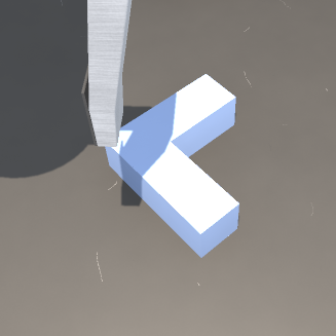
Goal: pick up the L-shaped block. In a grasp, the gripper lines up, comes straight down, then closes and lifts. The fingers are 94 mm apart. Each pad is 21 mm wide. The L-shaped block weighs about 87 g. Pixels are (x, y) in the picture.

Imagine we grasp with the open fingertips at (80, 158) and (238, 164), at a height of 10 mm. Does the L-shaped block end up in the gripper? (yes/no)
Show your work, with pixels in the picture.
Way in: clear.
The fingers overlap it by 16 mm from their tips.
Width at the pads: 50 mm
Once gripped, the pads press on it about 20° from head-on.
Weight: about 87 g
Center of mass: (177, 157), 16 mm horizontally from the middle of where it's gripped
The pads can hold that.
Answer: yes
